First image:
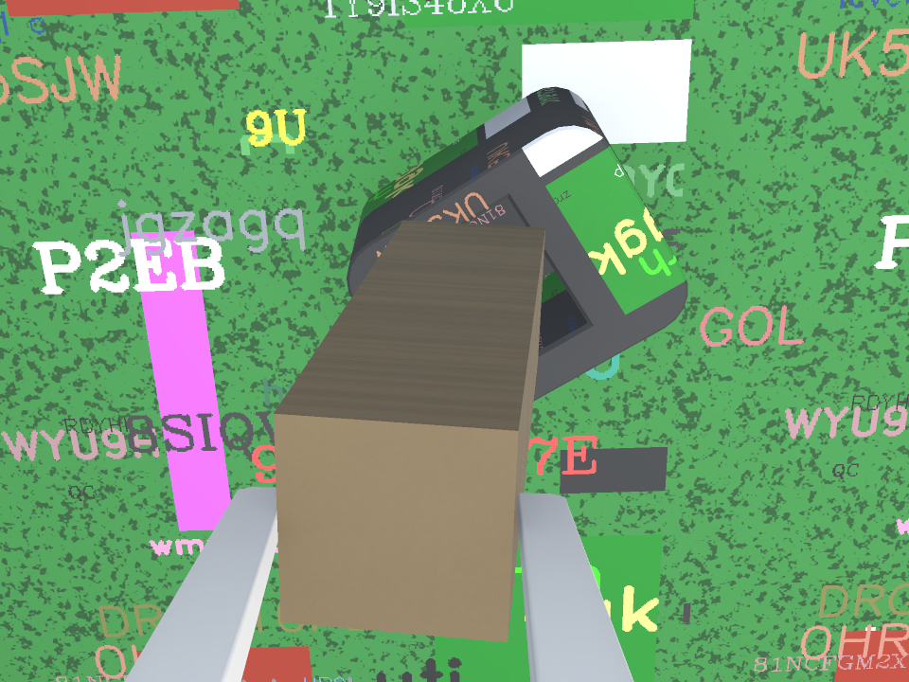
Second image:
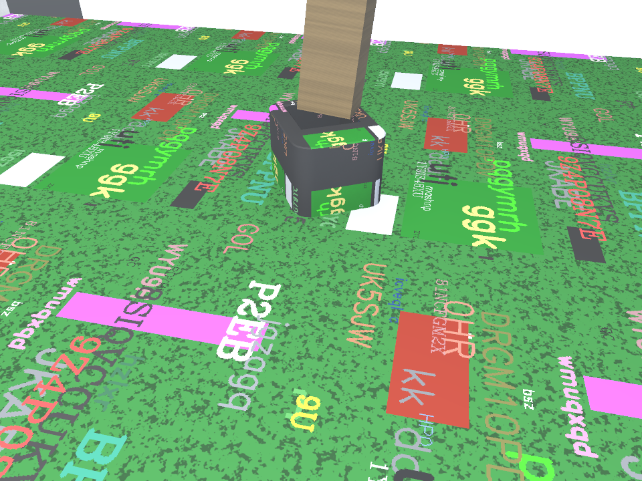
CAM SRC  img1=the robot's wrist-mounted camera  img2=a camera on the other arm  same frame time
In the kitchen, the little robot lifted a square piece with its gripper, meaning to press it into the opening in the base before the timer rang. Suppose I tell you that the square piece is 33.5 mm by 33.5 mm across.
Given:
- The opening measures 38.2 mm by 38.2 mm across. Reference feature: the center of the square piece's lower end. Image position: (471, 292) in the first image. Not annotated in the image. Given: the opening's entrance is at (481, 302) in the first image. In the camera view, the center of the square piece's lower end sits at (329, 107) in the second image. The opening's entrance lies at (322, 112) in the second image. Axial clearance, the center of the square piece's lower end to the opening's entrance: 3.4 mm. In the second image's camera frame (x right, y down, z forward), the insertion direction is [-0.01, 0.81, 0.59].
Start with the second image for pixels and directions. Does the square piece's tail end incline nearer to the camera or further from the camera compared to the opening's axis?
further

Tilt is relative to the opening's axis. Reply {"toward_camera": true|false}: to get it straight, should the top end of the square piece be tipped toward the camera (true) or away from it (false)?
{"toward_camera": true}

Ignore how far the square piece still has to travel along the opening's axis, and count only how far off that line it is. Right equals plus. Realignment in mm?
-4.7 mm

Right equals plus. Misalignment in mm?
4.7 mm
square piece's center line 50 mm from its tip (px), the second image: (340, 23)

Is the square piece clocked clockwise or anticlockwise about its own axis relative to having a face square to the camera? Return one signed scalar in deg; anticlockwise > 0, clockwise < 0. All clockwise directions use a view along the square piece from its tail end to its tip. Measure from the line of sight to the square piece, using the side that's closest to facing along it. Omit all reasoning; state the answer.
-12
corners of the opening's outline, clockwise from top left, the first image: (373, 280), (507, 198), (588, 324), (458, 398)
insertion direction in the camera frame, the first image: [0.00, -0.41, 0.91]
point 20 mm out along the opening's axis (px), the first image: (484, 336)

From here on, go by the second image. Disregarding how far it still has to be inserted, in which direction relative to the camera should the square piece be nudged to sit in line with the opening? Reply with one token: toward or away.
toward

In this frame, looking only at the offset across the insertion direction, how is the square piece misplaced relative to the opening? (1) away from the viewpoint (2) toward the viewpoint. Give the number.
1

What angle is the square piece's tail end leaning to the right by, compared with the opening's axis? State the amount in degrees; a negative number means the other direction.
6

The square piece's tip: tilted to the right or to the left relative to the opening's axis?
left
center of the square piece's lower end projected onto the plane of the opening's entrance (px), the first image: (471, 286)

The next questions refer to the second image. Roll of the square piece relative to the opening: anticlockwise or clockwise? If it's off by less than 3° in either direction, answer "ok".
clockwise

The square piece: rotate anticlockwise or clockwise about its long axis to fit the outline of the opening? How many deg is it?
anticlockwise, 34°
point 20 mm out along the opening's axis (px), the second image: (322, 81)
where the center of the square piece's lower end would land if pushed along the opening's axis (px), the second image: (329, 112)
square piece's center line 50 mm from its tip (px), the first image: (447, 366)
